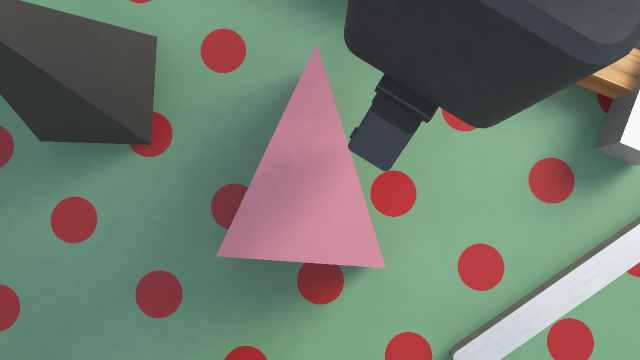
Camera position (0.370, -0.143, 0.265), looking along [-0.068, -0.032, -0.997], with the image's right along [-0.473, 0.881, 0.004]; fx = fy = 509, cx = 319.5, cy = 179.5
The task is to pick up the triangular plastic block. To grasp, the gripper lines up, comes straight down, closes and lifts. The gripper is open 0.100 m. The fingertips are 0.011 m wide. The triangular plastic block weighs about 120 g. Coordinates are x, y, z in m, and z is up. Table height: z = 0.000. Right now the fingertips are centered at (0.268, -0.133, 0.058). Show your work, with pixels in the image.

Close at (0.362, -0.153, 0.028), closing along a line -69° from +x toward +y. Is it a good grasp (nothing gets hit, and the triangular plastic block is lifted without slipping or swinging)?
Open fingertips: (202, 177) and (415, 205)
Their height above the table: 0.028 m
Way in: clear.
The fingers overlap it by 0.008 m from their tips.
Width at the pads: 0.054 m
Once gripped, the pads press on it about 20° from head-on.
Weight: about 120 g
Center of mass: (307, 189), 0.001 m horizontally from the middle of where it's gripped
The pads can hold that.
Answer: Yes
